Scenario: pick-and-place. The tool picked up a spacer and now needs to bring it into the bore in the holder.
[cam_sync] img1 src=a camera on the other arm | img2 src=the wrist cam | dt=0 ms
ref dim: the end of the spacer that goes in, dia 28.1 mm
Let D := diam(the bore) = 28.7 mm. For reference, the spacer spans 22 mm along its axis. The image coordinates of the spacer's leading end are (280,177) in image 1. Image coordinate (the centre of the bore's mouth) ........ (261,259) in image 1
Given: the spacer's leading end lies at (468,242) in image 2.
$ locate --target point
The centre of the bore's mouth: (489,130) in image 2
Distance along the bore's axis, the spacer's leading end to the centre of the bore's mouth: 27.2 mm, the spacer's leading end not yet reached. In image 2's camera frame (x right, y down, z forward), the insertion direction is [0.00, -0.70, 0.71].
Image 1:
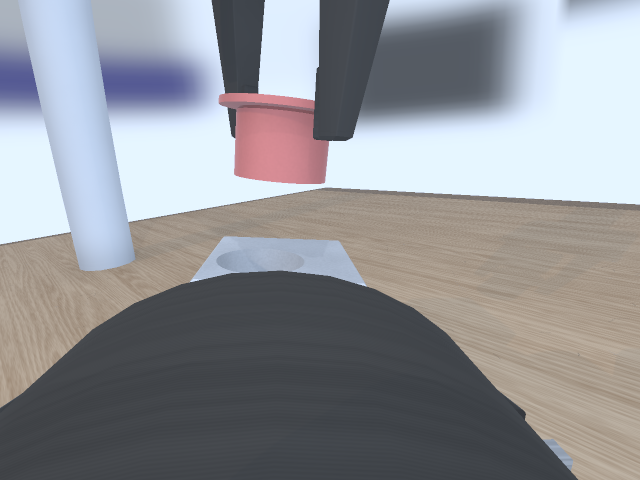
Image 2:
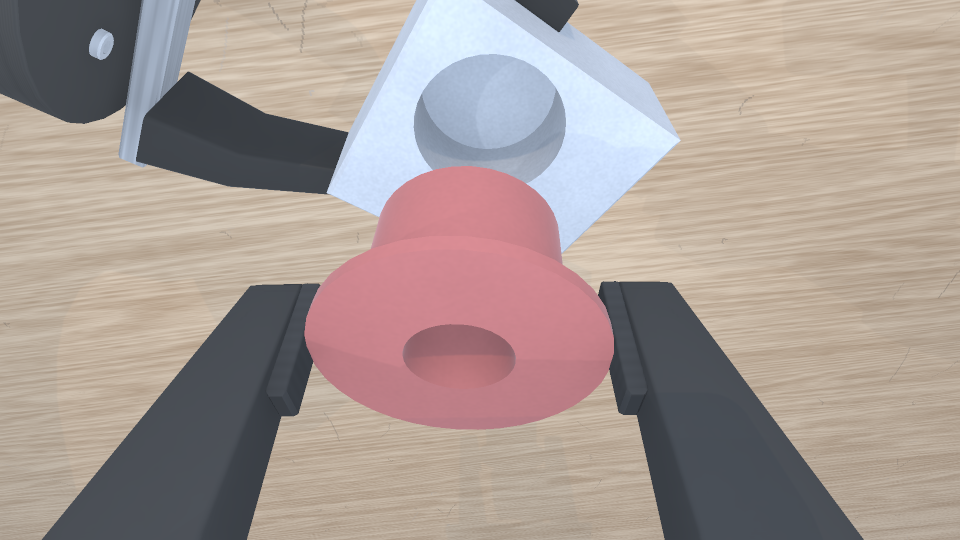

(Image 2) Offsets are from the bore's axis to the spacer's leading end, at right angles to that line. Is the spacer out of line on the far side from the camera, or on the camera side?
On the far side from the camera, 4 mm.
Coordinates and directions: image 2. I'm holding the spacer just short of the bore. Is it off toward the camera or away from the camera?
It's off away from the camera.
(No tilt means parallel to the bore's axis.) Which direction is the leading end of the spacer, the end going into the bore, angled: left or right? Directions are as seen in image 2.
right
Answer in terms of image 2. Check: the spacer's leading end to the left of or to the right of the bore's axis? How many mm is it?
Left, 4 mm
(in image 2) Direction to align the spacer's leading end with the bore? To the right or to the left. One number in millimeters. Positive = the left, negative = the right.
-4
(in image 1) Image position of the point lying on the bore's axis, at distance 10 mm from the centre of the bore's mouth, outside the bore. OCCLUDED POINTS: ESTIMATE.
(262,230)
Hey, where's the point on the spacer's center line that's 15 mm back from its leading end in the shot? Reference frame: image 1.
(283,127)
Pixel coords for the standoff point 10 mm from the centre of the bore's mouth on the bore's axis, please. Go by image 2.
(490,159)
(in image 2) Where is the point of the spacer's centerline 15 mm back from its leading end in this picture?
(462,317)
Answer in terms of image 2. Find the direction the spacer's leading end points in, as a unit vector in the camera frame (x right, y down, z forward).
[0.04, -0.71, 0.70]
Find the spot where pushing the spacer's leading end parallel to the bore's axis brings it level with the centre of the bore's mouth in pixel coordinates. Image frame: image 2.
(470,149)
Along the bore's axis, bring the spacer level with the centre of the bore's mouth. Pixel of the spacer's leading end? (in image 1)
(277,261)
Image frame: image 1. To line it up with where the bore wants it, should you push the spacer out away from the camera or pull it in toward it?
Push out
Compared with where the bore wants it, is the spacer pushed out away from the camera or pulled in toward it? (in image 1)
Pulled in
